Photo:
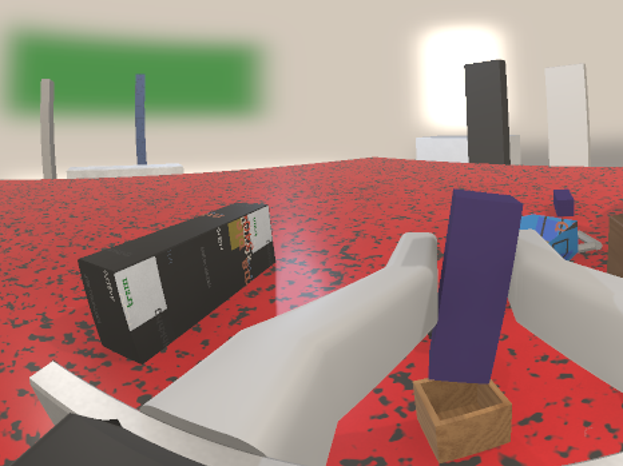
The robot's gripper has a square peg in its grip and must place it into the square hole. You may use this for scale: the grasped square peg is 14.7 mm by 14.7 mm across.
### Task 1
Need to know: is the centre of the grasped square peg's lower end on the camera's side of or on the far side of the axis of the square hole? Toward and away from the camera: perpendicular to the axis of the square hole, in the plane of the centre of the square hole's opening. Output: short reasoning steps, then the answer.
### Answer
Tip at [457, 366], square hole at [459, 393]
Gap along the axis ≈ 8.9 mm
Pushed straight in, it lands at [458, 391]
Its miss has a component of 2.8 px away from the camera
Scale that way ≈ 2.27 px/mm
Offset = 2.8 / 2.27 = 1.2 mm
=> Far side

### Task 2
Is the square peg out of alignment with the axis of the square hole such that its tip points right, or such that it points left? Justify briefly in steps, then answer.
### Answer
Tip at [457, 366]
30 mm back along its center line: [475, 263]
If it were straight, that would be at [452, 265]
The difference has a component of 23.3 px right
At about 4.3 px/mm, that's 23.3 / 4.3 = 5.4 mm
Its top leans asin(5.4 / 30) = 10° that way, so its tip points left
=> Left

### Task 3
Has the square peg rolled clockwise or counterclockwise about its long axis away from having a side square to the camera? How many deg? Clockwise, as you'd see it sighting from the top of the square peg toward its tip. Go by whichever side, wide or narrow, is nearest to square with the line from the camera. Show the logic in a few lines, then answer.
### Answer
Across its tip, its midline runs from [428, 364] to [485, 368]
Square to the camera, that would run from [429, 362] to [485, 370]
So it's rolled about 8° counterclockwise
=> Counterclockwise, 8°

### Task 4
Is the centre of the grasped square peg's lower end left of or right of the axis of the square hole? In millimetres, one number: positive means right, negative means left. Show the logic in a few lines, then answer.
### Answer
Tip at [457, 366], square hole at [459, 393]
Gap along the axis ≈ 8.9 mm
Pushed straight in, it lands at [458, 391]
Its miss has a component of 1.1 px left
Scale that way ≈ 3.82 px/mm
Offset = 1.1 / 3.82 = 0.3 mm
=> -0.3

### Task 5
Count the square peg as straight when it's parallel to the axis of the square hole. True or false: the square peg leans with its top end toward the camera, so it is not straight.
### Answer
False

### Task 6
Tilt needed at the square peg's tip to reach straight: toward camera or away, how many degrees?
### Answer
Away, 4°

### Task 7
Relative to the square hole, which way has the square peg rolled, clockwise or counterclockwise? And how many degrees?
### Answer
Clockwise, 18°

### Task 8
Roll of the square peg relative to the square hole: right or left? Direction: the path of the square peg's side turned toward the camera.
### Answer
Left
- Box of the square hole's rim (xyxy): [420, 370, 503, 420]
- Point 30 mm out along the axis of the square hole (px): [455, 301]
